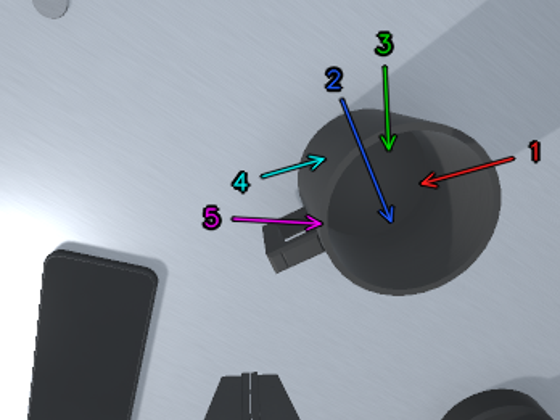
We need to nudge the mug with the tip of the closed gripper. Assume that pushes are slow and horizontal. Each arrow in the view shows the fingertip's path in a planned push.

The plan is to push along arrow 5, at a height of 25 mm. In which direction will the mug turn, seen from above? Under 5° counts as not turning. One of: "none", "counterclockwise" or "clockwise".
counterclockwise
